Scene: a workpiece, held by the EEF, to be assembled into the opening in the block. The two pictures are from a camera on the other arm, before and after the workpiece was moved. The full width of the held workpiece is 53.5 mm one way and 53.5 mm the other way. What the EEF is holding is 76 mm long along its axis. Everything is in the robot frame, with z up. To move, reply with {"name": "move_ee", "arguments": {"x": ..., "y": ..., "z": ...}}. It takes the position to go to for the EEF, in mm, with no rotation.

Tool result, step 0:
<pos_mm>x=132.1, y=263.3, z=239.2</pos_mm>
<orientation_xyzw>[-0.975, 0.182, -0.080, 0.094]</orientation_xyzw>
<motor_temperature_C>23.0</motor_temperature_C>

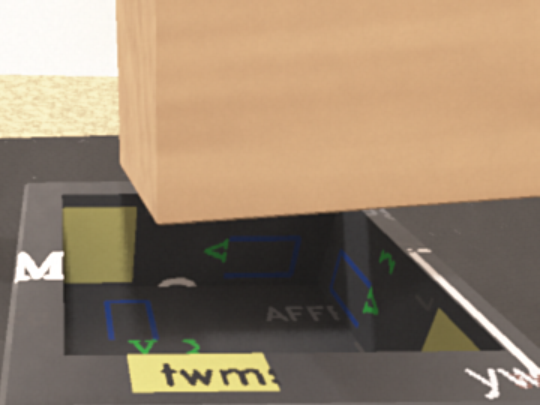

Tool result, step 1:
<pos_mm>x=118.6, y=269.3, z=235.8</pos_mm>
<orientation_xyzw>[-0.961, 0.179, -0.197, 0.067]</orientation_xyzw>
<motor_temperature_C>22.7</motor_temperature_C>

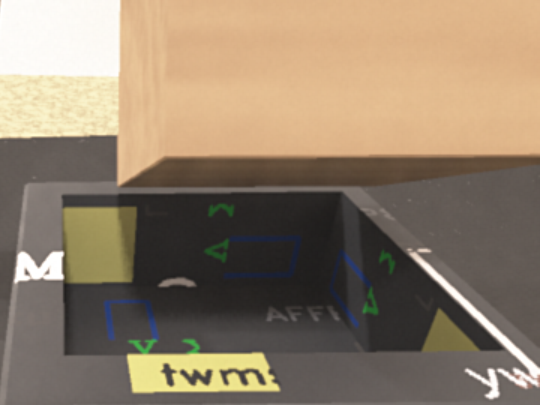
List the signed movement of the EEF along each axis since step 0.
x=-13.5, y=6.0, z=-3.4
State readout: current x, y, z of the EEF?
x=118.6, y=269.3, z=235.8
